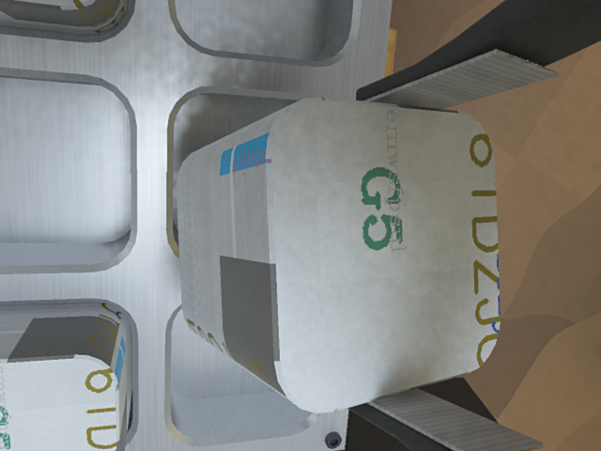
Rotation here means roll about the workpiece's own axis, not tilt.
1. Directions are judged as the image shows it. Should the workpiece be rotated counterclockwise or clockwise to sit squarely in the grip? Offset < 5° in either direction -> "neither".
Clockwise
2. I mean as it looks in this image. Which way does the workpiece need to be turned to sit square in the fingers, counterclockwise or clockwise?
Clockwise
